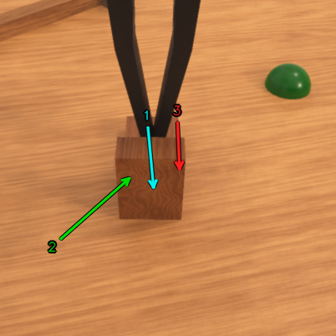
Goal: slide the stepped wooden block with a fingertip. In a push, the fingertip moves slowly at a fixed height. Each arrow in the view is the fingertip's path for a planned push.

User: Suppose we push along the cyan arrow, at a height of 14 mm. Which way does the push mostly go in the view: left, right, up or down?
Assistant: down

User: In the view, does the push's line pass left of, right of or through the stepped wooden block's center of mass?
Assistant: Through it

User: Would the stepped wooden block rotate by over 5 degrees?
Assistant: No.
